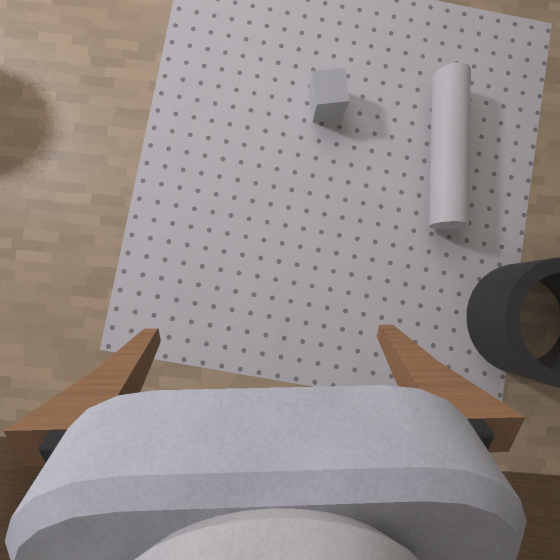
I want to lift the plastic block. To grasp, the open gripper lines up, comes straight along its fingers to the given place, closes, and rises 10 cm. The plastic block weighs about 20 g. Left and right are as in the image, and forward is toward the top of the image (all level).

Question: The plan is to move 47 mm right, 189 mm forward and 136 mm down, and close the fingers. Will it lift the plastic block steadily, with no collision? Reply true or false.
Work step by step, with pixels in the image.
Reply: Open fingertips: (271, 98) and (376, 98)
Their height above the table: 12 mm
Way in: clear.
The fingers overlap it by 20 mm from their tips.
Width at the pads: 28 mm
Once gripped, the pads press on it head-on.
Weight: about 20 g
Center of mass: (328, 96)
The pads can hold that.
Answer: true

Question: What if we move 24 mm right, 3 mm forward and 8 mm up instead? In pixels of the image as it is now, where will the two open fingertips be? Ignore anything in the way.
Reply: (215, 327) and (444, 323)

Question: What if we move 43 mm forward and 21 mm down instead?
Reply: (175, 241) and (362, 240)

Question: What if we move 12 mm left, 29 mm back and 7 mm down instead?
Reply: (135, 399) and (347, 394)

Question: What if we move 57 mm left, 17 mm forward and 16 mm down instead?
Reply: (47, 294) and (246, 291)

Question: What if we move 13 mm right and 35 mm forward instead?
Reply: (191, 250) and (405, 248)

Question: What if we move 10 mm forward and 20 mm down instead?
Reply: (174, 308) and (363, 305)

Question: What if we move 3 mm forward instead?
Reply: (159, 325) and (377, 322)

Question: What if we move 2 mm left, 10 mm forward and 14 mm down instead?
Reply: (165, 310) and (363, 307)
